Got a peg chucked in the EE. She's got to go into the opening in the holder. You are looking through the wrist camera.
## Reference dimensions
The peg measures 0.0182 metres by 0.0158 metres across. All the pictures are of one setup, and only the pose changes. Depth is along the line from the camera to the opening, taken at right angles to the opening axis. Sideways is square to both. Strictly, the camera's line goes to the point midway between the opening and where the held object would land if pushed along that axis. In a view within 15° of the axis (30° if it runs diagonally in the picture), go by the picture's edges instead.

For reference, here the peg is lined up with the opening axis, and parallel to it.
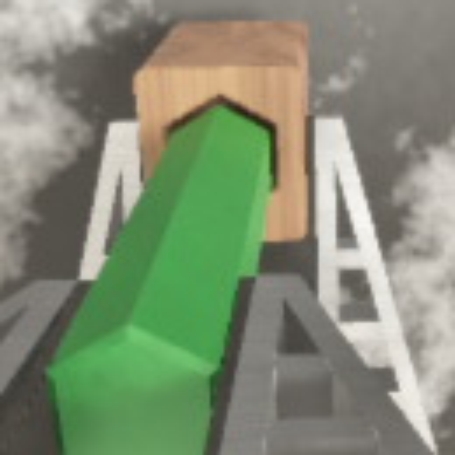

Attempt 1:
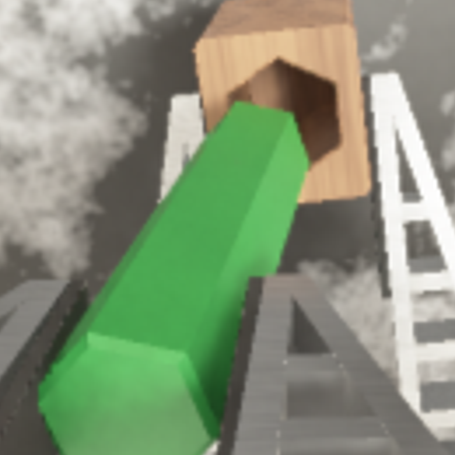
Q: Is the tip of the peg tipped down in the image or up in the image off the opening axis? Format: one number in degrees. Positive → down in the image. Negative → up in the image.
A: -1.0

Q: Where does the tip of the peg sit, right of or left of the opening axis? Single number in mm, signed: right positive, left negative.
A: -4.6

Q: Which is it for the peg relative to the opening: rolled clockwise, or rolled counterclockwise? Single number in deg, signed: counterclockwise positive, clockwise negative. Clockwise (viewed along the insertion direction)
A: 12.3

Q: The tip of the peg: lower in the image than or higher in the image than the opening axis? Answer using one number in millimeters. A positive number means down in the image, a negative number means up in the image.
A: 3.4
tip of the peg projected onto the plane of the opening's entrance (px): [259, 139]
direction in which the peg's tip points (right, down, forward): [0.05, -0.43, 0.90]

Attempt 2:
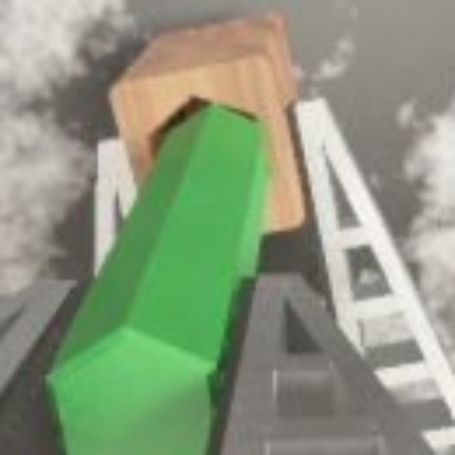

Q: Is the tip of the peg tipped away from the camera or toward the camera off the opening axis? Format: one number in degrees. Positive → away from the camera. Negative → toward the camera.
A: -0.3

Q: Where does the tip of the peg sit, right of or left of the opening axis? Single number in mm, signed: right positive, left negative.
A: 1.5

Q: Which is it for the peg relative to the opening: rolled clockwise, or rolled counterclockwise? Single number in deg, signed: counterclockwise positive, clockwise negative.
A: -7.3

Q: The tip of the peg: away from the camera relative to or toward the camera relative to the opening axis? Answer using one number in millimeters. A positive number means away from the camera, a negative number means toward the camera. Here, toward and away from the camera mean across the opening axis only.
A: -1.6
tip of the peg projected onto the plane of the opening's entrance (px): [220, 152]
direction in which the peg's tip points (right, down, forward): [-0.03, -0.42, 0.91]

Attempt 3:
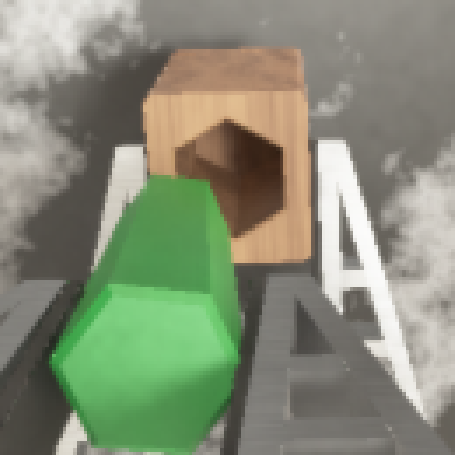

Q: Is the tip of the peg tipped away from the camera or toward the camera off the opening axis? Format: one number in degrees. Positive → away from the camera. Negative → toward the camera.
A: 9.2

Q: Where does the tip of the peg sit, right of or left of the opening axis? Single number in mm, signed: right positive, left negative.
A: -7.5

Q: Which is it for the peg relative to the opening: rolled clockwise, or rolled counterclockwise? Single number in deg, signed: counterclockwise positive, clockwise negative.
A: 19.8

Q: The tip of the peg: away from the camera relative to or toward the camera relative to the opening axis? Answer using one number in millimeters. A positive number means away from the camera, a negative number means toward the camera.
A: 8.9
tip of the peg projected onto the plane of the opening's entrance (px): [176, 218]
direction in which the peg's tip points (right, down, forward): [-0.14, -0.24, 0.96]

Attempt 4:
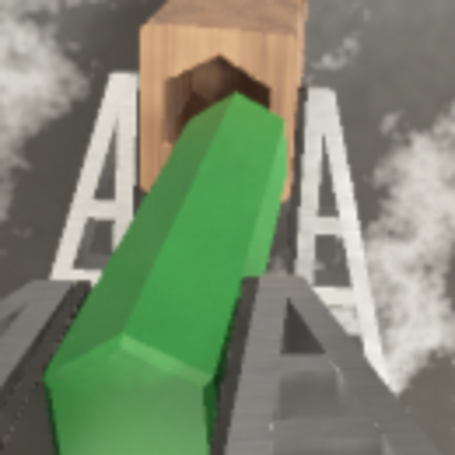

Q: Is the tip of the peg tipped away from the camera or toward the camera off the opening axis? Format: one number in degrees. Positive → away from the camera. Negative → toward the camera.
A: -2.1

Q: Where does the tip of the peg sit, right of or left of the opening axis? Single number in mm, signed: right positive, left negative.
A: 5.2

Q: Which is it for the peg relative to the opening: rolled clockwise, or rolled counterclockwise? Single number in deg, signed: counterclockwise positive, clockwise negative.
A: 5.5

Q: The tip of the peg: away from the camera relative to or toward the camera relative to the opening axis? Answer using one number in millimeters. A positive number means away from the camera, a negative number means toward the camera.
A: 0.3
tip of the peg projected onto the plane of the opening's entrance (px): [244, 128]
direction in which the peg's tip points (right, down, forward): [0.02, -0.44, 0.90]

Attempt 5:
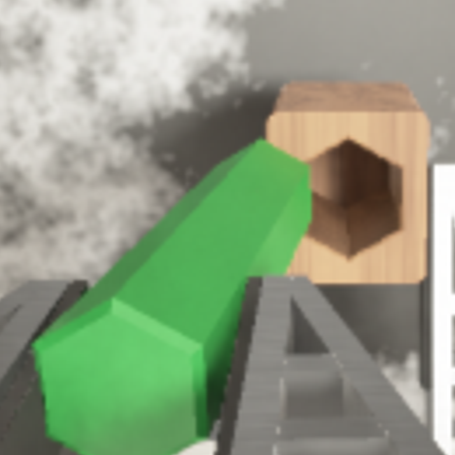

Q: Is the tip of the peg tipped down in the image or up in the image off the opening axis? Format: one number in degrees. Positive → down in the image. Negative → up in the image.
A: -0.8

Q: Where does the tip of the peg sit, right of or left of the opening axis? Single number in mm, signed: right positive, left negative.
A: -14.2

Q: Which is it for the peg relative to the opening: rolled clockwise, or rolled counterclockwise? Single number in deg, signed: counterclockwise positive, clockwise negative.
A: 0.9

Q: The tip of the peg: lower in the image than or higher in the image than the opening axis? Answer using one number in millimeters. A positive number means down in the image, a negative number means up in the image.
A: -1.9
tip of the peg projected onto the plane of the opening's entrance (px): [265, 189]
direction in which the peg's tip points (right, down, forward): [0.07, -0.32, 0.94]

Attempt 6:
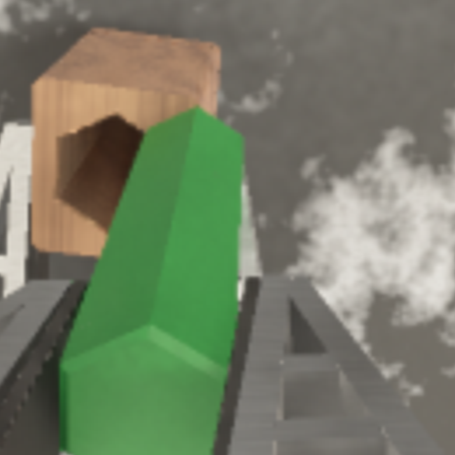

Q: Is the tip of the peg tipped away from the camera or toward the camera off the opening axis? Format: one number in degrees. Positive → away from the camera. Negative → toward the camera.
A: 1.5

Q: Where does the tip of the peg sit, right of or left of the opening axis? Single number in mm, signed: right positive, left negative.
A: 10.9

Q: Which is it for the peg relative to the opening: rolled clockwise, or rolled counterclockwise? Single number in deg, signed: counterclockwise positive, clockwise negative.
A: 1.2

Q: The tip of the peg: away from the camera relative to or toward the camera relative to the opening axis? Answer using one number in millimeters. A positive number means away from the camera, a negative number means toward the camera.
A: -8.9
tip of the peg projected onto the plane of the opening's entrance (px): [195, 157]
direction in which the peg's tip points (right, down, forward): [-0.09, -0.41, 0.91]

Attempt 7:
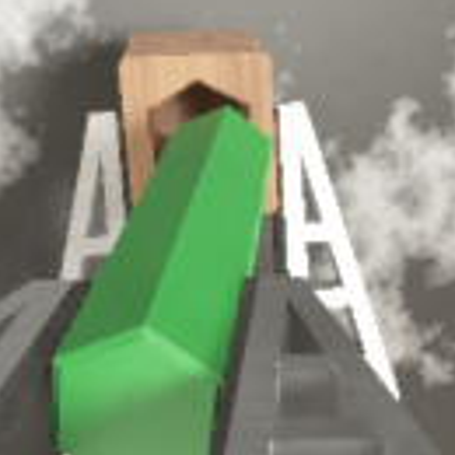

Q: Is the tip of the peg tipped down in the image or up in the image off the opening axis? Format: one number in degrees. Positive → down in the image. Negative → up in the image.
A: -4.1

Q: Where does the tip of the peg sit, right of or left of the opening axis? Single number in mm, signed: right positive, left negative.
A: 3.0

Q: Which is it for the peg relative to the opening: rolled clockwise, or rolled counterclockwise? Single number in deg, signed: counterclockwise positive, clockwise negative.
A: -9.2

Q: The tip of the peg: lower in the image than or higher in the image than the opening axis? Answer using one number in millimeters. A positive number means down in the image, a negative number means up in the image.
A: -0.1
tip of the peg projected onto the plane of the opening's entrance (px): [217, 137]
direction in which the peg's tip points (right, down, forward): [-0.02, -0.41, 0.91]
